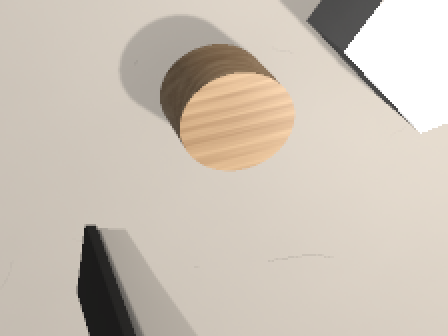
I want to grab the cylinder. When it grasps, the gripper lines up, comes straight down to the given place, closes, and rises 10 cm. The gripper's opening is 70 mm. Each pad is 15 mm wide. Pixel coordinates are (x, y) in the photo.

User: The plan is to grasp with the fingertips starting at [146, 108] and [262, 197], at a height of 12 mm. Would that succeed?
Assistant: No
